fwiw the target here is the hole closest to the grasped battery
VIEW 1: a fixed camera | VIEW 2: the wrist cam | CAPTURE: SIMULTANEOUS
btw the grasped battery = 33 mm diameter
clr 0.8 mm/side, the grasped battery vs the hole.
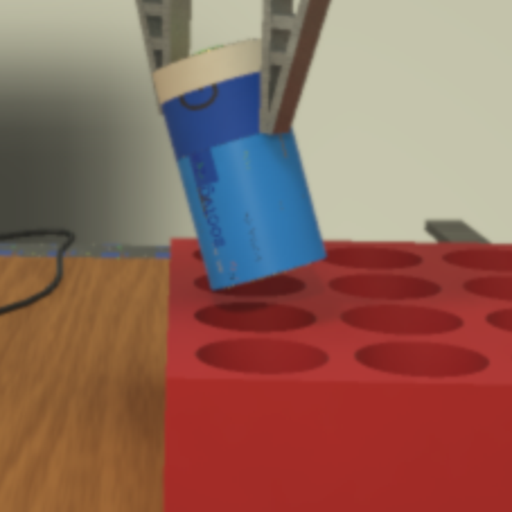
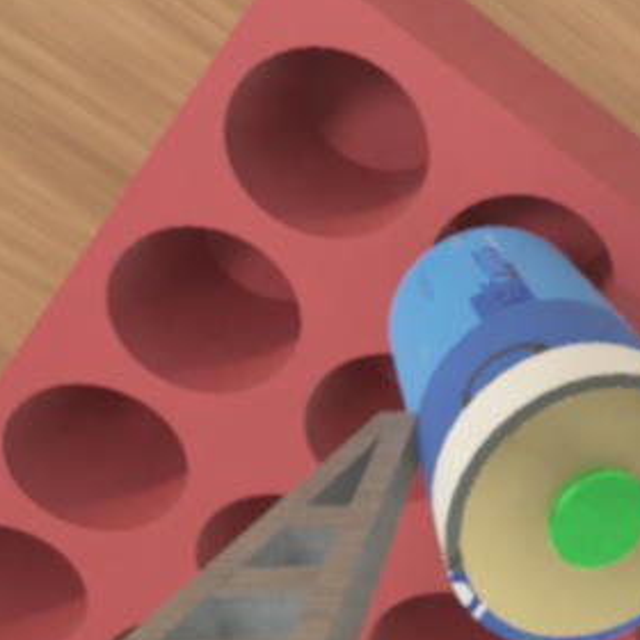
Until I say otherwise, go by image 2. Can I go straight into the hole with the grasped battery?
No. Tilt the grasped battery's back end 17 degrees to the left and 12 degrees further from the camera, pivoting on its tip. Shift the grasped battery 3.3 mm to the right and 2.2 mm nearer to the camera. Then guide it straight in.
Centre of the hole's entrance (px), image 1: (255, 316)
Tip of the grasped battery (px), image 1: (269, 274)
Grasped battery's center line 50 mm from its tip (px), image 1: (221, 95)
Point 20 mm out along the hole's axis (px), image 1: (258, 246)
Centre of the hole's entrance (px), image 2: (521, 282)
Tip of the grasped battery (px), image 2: (490, 320)
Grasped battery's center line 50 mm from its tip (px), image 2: (571, 465)
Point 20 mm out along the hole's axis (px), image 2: (506, 335)
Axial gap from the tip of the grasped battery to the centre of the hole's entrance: 12.6 mm
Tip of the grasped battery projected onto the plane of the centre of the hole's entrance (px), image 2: (500, 287)
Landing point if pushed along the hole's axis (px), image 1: (267, 318)
